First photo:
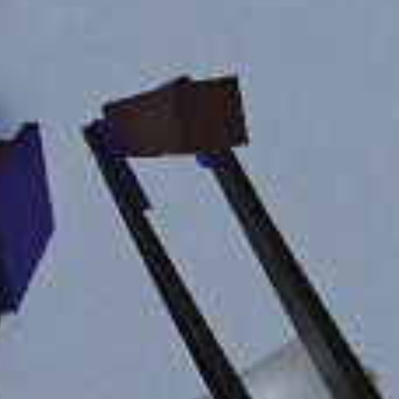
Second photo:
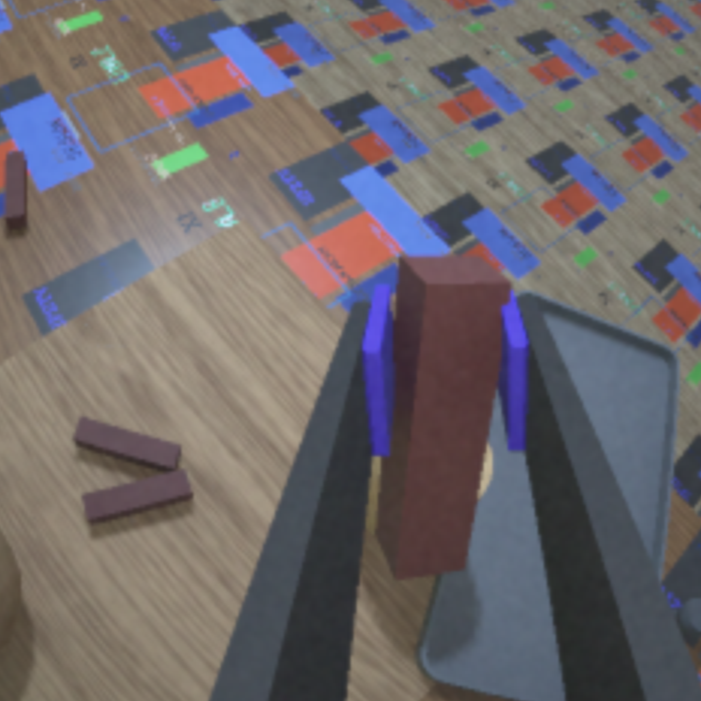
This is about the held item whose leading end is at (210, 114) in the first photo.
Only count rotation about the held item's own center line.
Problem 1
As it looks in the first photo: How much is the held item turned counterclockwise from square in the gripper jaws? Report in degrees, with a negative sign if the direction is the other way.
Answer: -20

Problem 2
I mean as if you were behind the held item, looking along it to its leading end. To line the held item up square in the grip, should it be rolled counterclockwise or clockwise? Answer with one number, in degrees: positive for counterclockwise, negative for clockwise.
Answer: -20

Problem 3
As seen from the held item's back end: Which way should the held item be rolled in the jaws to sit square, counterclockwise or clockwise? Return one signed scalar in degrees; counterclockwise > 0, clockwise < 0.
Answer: -20

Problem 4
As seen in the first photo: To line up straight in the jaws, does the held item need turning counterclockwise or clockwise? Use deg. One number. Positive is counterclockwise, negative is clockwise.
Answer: +20
